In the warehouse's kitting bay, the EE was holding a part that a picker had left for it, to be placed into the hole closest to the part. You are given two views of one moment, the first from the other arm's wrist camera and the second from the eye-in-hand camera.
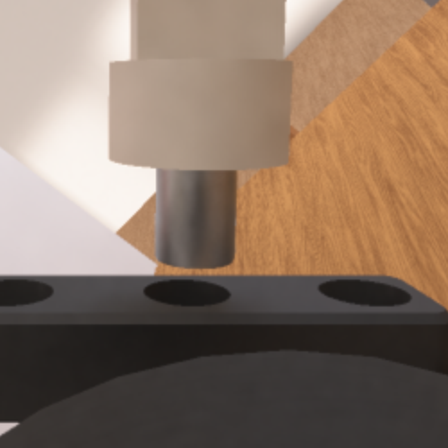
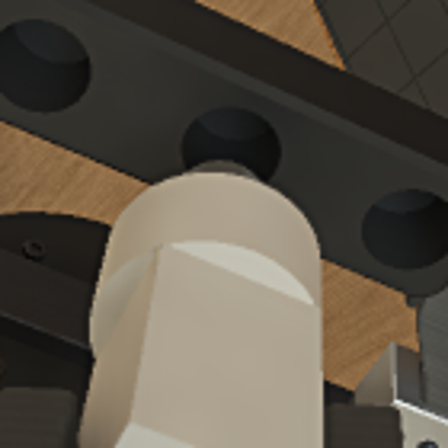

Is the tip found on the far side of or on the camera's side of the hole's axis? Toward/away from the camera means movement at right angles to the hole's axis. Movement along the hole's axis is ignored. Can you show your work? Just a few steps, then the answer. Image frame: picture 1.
Picture 1: tip at (194, 258), hole at (186, 292)
Picture 2: tip at (221, 197), hole at (231, 151)
Let g be the gap along the axis, d the offset away from picture 1's camera, and s the offset to the right in picture 1
s ≈ 1.3 mm
In picture 1 it looks 6.0 mm out along the axis: 0.95 g + 0.31 d = 6.0
In picture 2 it looks 7.4 mm out along the axis: 0.51 g - 0.76 d + 0.41 s = 7.4
Solving: g = 7.6 mm, d = -3.9 mm
Answer: Camera's side
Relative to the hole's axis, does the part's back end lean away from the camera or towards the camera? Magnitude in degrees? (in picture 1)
0 degrees
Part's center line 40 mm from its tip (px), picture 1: (199, 33)
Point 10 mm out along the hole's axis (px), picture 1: (187, 240)
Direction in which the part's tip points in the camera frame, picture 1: [0.00, 0.99, 0.14]
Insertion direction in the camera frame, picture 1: [0.00, 0.99, 0.14]
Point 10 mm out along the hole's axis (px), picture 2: (227, 183)
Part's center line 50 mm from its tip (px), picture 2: (197, 414)
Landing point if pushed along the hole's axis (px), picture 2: (224, 172)
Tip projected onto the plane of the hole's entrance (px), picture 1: (193, 299)
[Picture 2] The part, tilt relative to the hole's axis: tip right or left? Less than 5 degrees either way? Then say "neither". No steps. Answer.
neither
